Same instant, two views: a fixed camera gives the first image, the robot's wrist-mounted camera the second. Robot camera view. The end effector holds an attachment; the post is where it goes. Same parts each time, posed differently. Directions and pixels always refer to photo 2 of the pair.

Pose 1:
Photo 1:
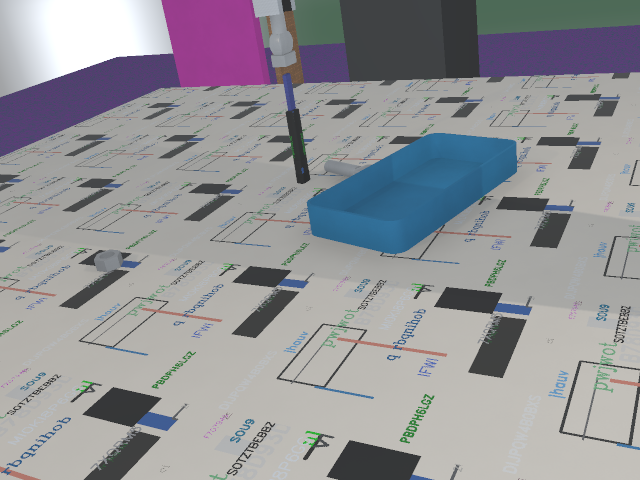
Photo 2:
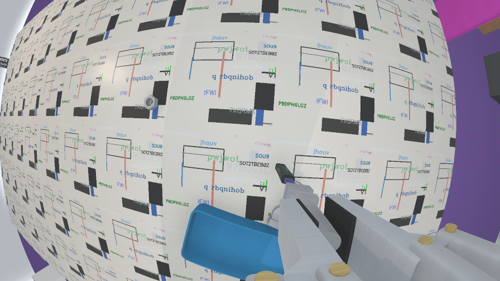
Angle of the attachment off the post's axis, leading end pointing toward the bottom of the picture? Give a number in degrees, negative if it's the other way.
-0.1

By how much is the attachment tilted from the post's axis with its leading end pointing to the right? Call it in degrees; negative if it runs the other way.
0.0

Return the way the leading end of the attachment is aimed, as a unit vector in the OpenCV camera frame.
[0.05, -0.04, 1.00]

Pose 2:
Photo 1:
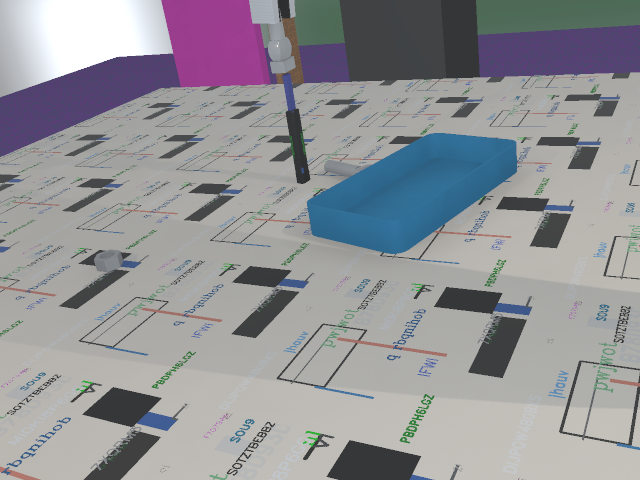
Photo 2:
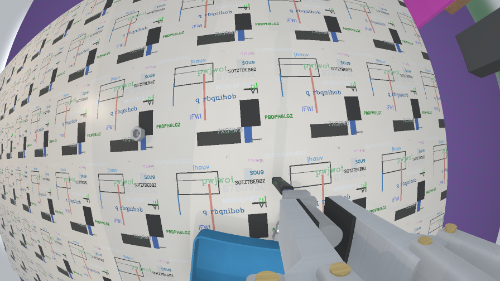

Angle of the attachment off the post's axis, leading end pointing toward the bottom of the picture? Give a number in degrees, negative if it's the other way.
0.0

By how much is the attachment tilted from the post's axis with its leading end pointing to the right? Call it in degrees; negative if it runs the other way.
1.8

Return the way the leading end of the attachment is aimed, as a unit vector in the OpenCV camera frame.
[0.03, 0.07, 1.00]

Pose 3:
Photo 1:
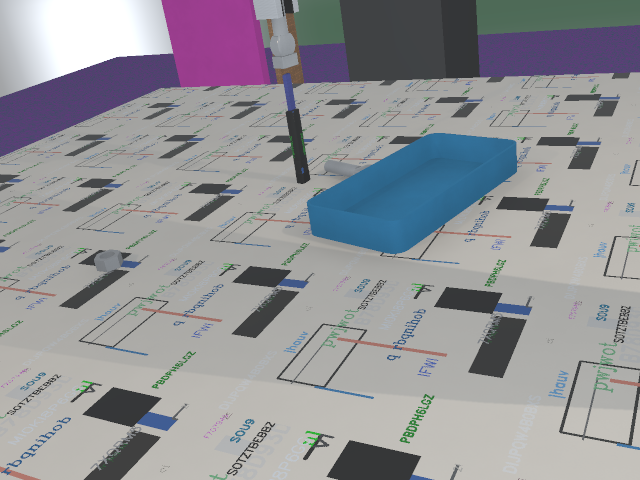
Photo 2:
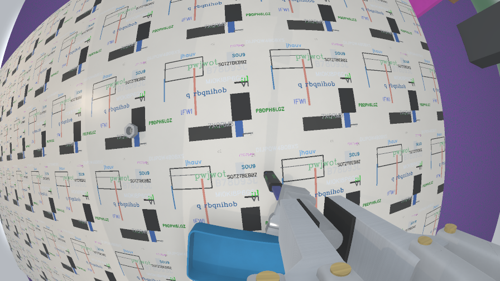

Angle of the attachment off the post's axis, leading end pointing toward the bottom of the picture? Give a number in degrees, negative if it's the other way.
0.0

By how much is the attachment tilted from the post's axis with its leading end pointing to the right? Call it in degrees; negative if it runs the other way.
-0.5

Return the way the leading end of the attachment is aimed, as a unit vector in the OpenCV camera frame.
[-0.01, 0.00, 1.00]
